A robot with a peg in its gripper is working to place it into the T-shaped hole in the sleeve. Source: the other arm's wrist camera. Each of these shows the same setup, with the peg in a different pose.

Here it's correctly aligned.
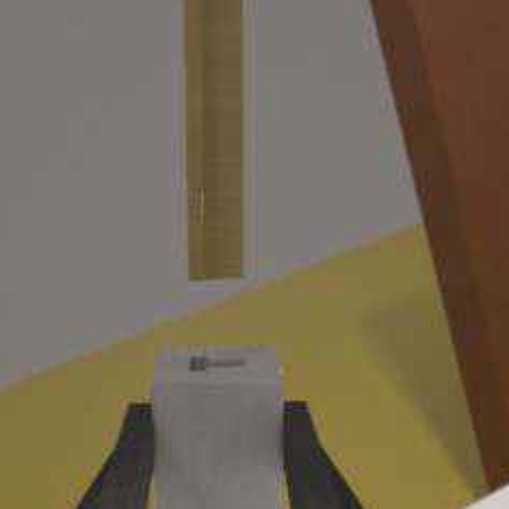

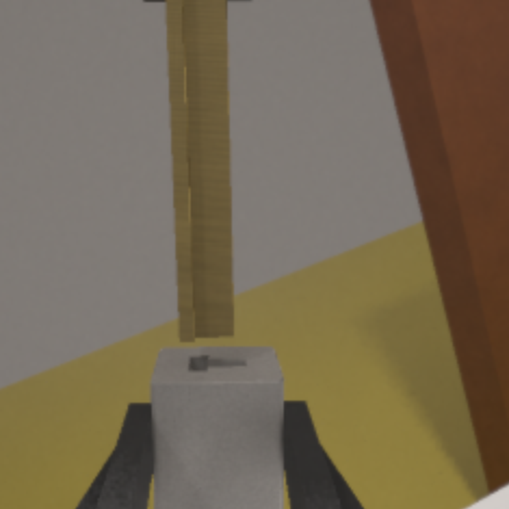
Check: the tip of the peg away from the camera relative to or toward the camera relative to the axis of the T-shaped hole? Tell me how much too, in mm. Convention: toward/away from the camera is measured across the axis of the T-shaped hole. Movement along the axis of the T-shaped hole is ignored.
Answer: away, 1.3 mm
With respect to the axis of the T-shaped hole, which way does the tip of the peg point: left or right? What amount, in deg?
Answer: right, 1.0°

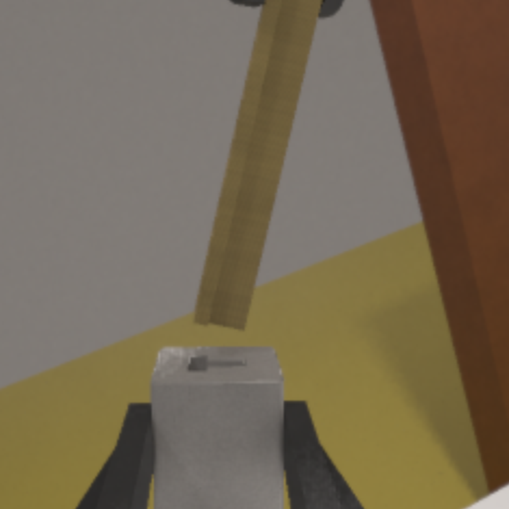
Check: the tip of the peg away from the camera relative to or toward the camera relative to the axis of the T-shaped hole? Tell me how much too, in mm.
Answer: away, 5.0 mm
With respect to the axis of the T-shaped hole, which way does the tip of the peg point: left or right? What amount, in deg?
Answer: left, 13.2°

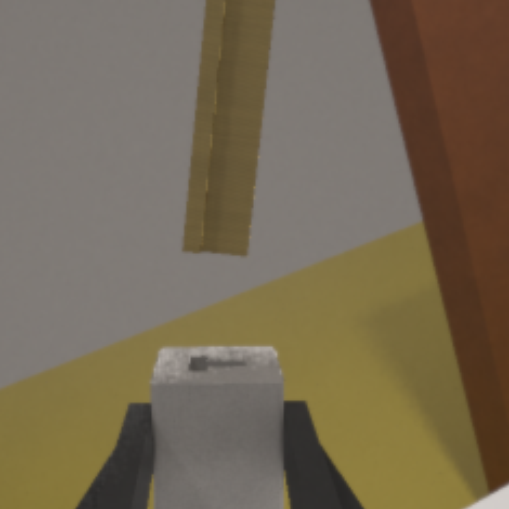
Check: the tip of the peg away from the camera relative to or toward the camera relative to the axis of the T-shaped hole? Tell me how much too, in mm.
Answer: toward, 18.0 mm
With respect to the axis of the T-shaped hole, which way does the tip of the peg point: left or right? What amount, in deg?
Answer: left, 6.4°

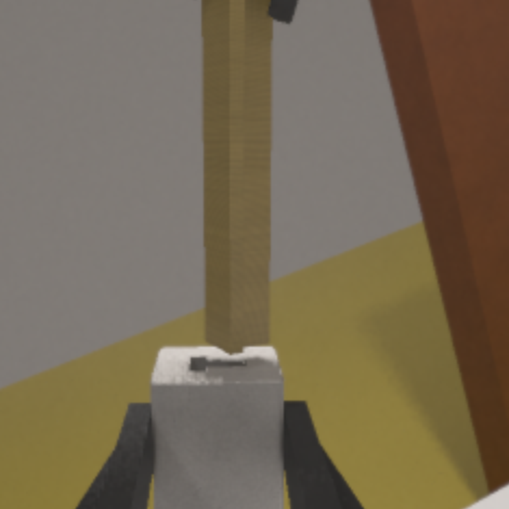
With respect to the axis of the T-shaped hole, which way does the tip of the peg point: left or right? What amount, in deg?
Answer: left, 0.2°

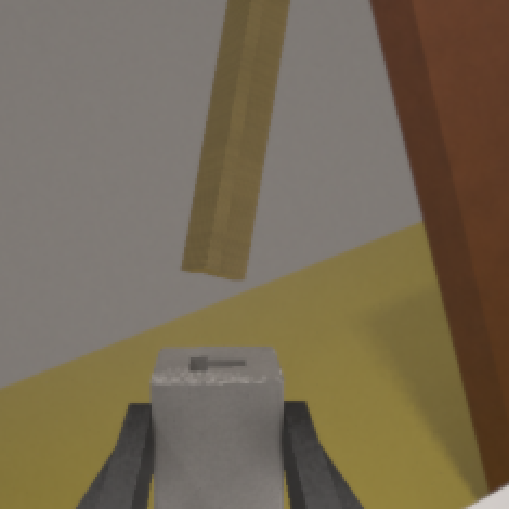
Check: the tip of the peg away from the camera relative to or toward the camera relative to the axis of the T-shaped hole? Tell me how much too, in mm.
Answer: 0.0 mm
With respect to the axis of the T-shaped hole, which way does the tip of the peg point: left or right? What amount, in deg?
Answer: left, 10.0°

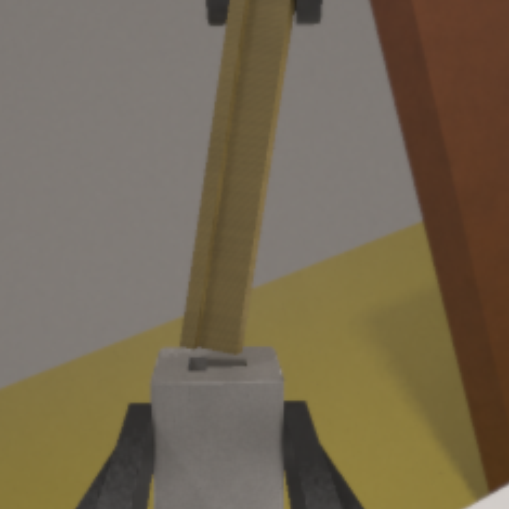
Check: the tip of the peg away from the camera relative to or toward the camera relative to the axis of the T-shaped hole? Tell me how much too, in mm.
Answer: toward, 2.2 mm
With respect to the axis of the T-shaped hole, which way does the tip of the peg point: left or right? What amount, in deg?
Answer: left, 9.0°
